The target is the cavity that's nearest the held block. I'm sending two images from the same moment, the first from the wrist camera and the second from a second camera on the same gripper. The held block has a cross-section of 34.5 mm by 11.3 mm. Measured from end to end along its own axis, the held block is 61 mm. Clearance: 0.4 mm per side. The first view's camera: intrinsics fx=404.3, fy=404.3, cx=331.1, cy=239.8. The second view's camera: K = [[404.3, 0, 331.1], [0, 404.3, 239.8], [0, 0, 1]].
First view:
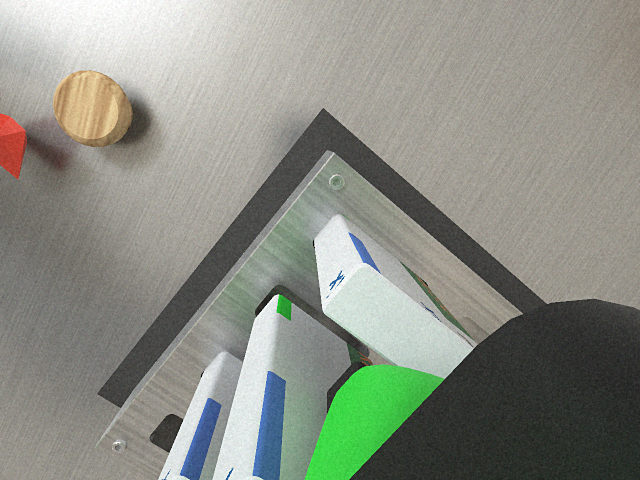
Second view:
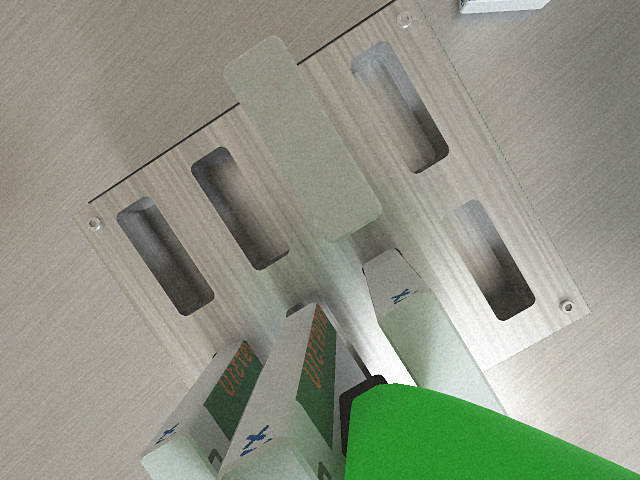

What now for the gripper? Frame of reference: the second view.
It's lined up and straight, so guide it straight in.
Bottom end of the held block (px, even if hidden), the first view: (314, 342)
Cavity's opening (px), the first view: (313, 333)
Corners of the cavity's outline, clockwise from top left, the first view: (278, 281), (372, 351), (346, 380), (251, 313)
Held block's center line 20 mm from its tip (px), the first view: (317, 385)
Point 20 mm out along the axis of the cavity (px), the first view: (316, 371)
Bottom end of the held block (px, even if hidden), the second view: (332, 360)
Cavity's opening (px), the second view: (332, 352)
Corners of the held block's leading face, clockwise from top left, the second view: (284, 320), (315, 302), (378, 400), (347, 417)
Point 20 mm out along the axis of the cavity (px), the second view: (330, 385)
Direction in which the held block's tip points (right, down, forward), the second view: [0.02, -0.13, 0.99]
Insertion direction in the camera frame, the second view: [0.02, -0.13, 0.99]
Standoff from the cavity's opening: 5.9 mm
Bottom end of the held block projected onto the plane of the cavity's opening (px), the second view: (332, 352)
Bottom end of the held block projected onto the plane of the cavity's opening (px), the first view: (313, 332)
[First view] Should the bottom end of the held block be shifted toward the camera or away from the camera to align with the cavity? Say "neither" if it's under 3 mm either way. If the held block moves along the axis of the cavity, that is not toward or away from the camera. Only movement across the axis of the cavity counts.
neither
